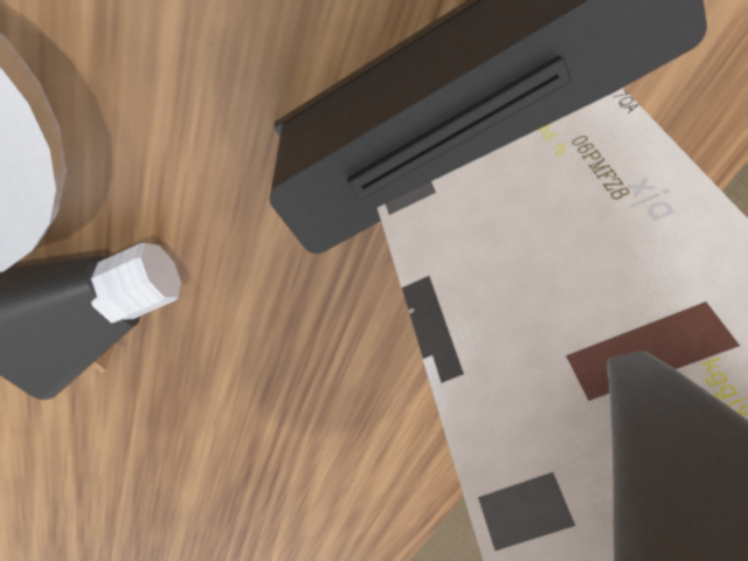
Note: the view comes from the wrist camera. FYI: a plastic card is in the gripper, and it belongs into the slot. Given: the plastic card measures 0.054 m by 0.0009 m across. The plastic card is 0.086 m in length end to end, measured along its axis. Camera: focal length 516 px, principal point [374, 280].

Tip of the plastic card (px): [494, 152]
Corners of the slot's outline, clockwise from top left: [364, 184], [553, 75], [555, 80], [366, 187]
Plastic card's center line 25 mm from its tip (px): [542, 236]
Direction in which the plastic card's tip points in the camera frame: [-0.20, -0.75, 0.63]
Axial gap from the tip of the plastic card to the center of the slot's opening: 23.1 mm
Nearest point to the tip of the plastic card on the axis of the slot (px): [480, 170]
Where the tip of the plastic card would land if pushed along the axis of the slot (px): [467, 118]
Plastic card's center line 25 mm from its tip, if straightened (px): [536, 206]
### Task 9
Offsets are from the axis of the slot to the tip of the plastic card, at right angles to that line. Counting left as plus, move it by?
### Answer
2.5 mm
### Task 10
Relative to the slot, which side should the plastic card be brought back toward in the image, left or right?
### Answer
Left
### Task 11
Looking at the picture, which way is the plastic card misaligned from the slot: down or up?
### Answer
Up
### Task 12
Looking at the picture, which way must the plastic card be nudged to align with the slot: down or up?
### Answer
Down
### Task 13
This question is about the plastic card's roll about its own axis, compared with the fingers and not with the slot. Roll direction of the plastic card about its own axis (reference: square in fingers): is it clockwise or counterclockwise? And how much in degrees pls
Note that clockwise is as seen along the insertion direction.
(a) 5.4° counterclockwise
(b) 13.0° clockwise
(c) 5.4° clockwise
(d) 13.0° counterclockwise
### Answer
a
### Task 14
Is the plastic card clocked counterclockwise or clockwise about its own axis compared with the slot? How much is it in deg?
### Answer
2.6° clockwise
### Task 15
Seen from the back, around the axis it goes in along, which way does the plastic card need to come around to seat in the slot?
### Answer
Counterclockwise
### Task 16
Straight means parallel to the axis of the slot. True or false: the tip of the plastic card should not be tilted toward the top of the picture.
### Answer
True
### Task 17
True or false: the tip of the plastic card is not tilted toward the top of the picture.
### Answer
False
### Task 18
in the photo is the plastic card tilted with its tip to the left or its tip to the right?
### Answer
left
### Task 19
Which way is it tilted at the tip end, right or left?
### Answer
left
